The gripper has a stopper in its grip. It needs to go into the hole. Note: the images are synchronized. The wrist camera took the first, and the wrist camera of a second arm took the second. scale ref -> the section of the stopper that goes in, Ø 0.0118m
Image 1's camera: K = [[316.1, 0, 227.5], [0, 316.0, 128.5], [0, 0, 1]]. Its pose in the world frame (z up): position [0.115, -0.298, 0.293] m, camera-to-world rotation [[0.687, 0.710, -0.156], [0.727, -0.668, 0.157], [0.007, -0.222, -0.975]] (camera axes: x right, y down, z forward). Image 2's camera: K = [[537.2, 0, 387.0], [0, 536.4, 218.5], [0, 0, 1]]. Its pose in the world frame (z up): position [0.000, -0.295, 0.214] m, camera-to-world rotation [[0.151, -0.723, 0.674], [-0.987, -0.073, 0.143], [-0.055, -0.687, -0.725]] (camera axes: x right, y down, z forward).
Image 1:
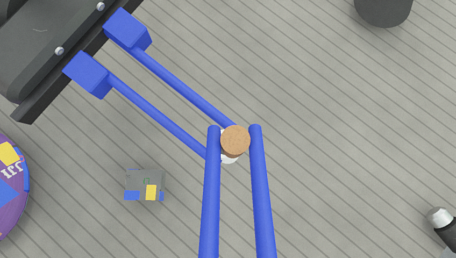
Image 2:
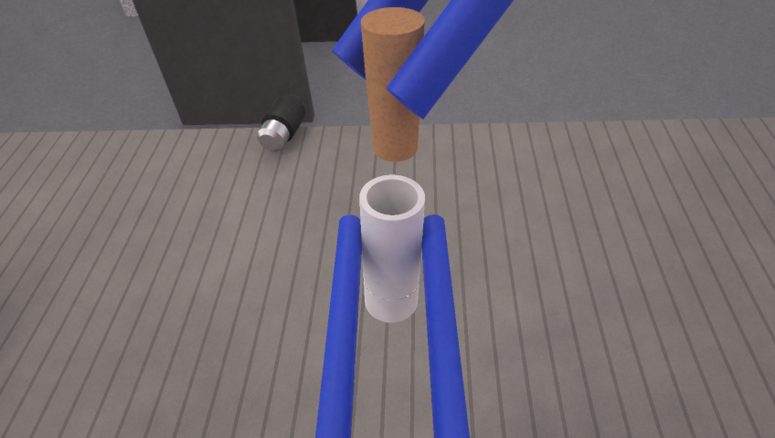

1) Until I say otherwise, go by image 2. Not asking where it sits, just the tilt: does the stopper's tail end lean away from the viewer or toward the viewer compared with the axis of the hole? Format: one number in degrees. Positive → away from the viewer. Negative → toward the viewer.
2
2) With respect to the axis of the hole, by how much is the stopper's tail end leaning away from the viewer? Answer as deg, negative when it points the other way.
2
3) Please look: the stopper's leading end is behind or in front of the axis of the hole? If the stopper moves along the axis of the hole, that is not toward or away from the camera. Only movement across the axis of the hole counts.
Behind
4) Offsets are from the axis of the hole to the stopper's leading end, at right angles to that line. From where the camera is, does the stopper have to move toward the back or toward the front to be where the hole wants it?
front
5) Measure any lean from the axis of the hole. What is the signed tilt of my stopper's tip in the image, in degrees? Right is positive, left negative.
2°
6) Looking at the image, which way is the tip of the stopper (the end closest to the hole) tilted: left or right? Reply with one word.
right
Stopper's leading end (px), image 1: (232, 148)
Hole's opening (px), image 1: (225, 143)
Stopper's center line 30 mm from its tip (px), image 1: (235, 140)
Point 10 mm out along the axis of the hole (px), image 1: (225, 141)
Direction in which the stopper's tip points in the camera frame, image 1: [-0.02, 0.18, 0.98]
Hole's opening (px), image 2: (392, 196)
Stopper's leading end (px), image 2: (395, 148)
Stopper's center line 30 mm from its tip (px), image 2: (392, 26)
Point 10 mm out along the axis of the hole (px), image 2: (392, 165)
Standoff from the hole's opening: 10.7 mm
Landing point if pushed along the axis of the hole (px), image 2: (395, 181)
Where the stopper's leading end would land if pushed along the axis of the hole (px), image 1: (232, 150)
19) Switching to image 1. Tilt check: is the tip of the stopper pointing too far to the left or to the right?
left
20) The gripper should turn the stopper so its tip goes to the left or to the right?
So the tip goes to the right.
